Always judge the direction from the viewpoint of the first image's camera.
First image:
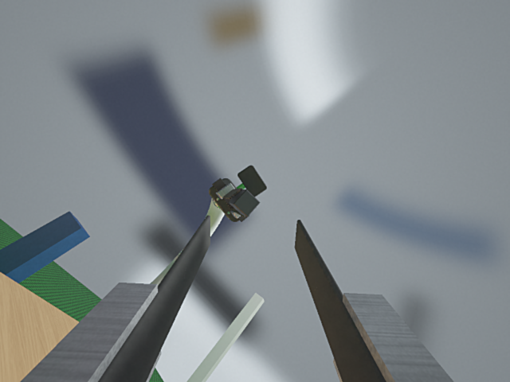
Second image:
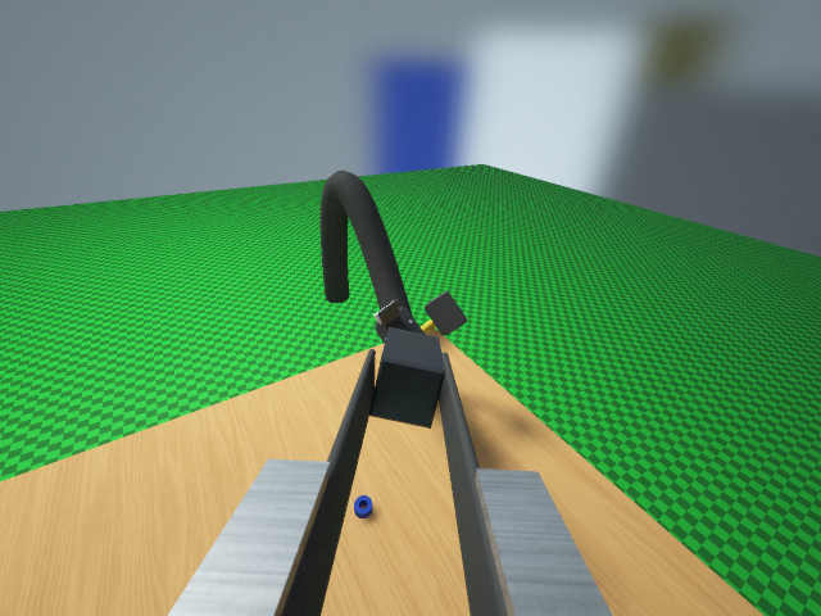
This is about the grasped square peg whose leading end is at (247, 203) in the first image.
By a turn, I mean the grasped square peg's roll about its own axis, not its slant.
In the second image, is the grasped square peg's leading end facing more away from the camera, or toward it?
Away
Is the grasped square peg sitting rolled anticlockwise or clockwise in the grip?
Anticlockwise
